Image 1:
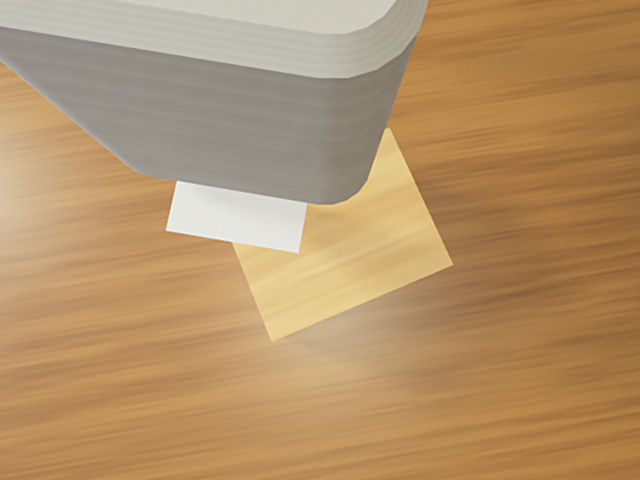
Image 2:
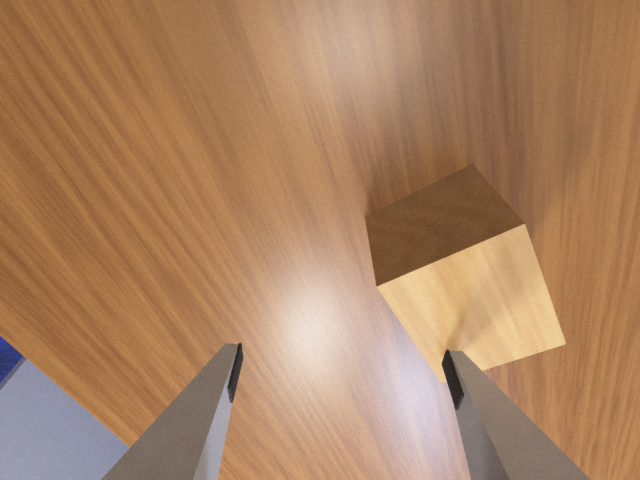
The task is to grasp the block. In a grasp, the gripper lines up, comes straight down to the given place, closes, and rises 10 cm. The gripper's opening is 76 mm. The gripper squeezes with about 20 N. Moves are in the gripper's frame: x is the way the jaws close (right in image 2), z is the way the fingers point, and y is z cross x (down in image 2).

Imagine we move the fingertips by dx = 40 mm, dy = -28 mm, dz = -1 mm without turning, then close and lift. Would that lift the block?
No

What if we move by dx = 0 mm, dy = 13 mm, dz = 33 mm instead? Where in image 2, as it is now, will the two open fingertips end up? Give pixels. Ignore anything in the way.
[259, 310] and [419, 315]

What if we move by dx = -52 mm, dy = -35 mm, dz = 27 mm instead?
[113, 229] and [309, 235]

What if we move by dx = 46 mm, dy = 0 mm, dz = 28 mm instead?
[358, 301] and [529, 307]

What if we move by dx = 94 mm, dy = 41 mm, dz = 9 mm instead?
[458, 399] and [623, 404]
